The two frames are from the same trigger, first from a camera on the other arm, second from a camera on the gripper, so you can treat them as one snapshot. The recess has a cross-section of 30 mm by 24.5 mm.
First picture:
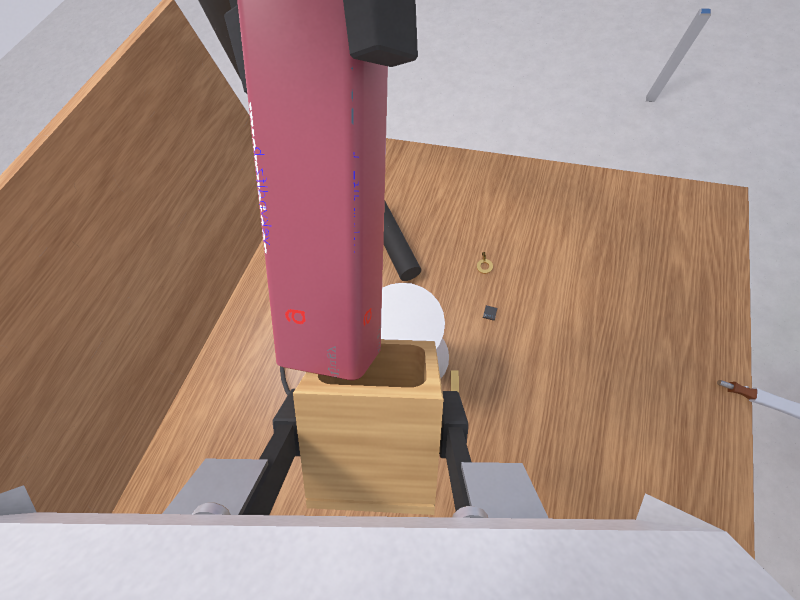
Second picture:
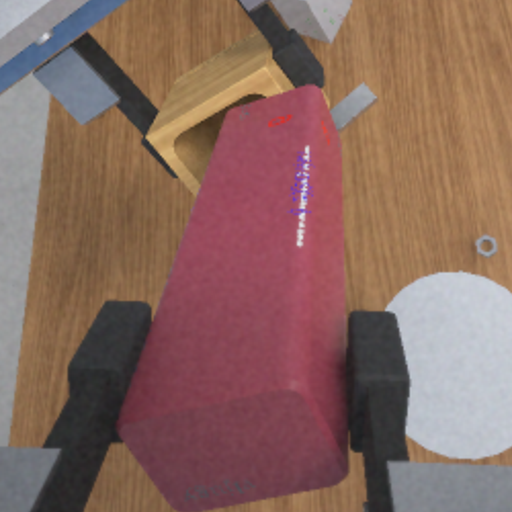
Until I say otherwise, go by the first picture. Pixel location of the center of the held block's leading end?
(331, 357)
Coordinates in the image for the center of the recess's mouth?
(375, 362)
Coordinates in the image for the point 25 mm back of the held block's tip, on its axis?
(328, 276)
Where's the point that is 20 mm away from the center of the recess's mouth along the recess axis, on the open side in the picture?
(374, 298)
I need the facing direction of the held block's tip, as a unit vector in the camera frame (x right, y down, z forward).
[-0.05, 0.94, 0.34]
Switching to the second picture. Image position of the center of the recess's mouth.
(239, 150)
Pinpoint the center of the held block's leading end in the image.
(283, 130)
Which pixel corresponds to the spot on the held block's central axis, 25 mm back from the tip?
(275, 183)
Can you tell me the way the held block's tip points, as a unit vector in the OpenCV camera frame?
[0.03, -0.44, 0.90]
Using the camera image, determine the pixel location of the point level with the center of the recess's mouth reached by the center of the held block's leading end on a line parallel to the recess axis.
(284, 128)
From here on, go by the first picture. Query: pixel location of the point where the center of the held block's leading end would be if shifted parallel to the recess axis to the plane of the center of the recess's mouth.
(331, 359)
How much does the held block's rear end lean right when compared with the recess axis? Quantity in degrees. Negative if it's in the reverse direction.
1
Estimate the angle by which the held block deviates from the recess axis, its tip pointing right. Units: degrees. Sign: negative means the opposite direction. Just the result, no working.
-1
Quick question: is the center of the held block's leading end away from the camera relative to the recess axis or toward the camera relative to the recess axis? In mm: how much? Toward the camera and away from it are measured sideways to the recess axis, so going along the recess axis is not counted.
3.5 mm away
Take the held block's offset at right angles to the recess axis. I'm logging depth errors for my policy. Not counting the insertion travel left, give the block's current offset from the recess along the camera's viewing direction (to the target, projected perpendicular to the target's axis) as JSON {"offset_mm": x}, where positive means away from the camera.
{"offset_mm": 3.5}
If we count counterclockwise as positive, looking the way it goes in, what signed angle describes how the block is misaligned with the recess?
-12°
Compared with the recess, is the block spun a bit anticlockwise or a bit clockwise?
clockwise
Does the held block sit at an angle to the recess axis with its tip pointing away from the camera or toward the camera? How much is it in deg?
1 degree away
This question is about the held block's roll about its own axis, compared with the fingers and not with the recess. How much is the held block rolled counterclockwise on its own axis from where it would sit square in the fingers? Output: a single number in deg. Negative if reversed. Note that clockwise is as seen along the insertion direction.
22
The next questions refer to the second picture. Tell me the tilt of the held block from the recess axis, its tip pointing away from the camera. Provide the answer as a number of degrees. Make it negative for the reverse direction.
-1
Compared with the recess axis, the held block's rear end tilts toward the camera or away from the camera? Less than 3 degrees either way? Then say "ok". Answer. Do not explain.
ok
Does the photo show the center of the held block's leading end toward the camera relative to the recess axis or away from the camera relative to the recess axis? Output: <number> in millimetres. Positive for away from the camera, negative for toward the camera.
-8.5
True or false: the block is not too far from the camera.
True
